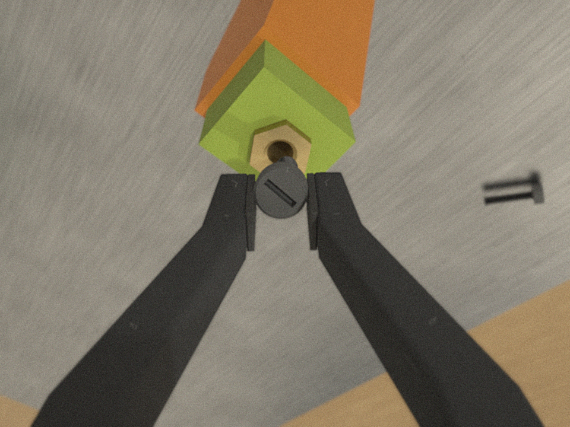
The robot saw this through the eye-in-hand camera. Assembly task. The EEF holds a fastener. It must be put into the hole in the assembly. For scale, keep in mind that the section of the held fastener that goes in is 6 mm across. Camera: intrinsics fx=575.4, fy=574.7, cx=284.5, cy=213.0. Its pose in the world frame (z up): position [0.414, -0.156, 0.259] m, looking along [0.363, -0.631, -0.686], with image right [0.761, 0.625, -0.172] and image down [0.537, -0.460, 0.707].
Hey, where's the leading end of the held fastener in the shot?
[286, 167]

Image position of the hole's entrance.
[280, 154]

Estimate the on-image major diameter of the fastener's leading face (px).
22 px

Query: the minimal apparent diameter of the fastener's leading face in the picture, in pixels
22 px

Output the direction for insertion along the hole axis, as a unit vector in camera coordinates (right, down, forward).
[-0.01, -0.55, 0.84]

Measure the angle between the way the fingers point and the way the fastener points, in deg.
18.8°

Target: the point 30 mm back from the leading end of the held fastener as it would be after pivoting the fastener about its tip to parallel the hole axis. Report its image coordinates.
[289, 233]

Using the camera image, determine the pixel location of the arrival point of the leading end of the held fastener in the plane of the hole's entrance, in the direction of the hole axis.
[286, 155]

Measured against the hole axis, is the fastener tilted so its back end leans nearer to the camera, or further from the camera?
Nearer

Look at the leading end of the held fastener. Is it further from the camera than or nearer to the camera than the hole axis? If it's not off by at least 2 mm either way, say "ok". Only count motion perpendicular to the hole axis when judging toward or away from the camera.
ok

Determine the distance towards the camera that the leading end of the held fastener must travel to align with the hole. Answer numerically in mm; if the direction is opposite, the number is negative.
0

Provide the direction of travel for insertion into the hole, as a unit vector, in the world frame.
[0.00, -0.29, -0.96]

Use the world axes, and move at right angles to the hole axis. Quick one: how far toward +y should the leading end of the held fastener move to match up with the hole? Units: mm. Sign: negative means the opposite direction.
-1

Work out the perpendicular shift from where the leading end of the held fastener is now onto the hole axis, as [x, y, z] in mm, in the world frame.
[-1.3, -0.9, 0.3]

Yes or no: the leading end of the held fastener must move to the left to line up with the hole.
Yes

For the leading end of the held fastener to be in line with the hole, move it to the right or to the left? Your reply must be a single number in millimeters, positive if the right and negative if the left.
-2

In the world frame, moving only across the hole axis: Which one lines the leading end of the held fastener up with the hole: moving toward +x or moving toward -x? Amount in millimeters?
-x, 1 mm

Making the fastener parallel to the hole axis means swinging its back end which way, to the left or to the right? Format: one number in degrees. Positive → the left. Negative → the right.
-2.9

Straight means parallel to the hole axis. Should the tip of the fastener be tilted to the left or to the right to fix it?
The tip should be tilted to the left.

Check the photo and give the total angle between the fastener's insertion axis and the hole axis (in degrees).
19.0°

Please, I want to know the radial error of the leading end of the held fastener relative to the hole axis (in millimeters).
2 mm
